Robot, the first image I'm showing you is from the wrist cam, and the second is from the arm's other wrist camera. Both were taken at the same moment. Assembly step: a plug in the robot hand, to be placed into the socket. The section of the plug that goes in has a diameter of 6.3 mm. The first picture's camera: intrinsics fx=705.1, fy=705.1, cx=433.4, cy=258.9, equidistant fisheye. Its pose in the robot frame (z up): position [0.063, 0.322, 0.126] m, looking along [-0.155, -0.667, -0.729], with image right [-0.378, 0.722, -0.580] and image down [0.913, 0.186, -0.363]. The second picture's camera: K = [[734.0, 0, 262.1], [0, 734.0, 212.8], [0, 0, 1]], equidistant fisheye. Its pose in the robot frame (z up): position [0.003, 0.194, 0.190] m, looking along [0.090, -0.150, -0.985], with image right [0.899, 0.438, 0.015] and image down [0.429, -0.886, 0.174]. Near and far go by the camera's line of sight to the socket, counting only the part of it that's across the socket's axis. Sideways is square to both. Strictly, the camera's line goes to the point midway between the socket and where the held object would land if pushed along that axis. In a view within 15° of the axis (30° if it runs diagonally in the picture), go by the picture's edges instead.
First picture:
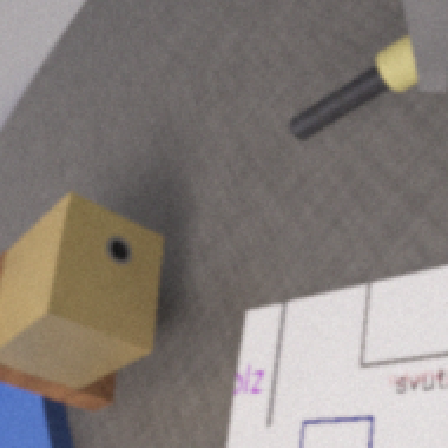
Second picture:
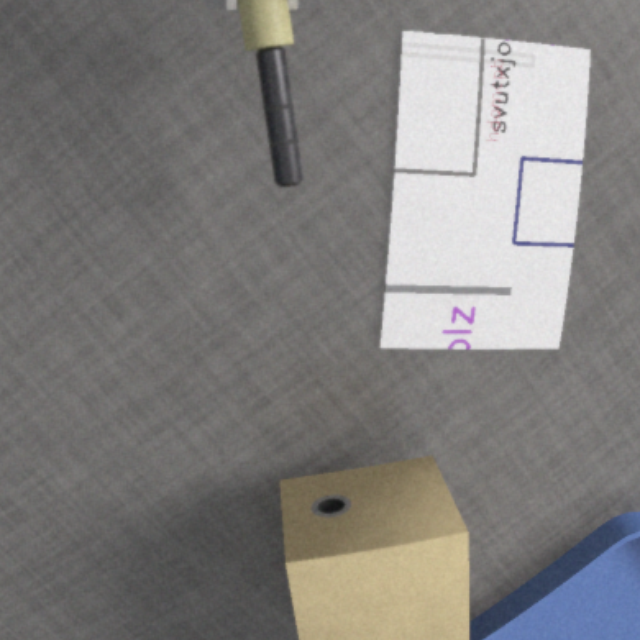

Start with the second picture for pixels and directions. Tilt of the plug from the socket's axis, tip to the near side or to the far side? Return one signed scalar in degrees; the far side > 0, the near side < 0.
0.0
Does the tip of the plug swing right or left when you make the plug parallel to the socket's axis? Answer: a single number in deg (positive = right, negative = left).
0.0
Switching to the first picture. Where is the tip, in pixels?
[296, 131]
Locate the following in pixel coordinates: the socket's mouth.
[119, 250]
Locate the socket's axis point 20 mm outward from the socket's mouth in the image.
[154, 225]
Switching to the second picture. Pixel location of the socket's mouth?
[331, 506]
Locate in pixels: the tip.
[289, 185]
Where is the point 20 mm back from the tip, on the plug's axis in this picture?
[276, 93]
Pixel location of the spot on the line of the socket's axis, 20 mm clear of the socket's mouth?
[322, 437]
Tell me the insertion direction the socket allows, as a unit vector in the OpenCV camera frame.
[0.15, 0.97, 0.17]
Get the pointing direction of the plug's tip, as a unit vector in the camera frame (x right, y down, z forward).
[0.15, 0.97, 0.17]
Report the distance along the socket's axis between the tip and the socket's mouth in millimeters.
81.1 mm
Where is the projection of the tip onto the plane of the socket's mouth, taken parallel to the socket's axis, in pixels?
[333, 506]
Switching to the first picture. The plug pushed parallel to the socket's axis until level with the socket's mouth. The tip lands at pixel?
[118, 251]
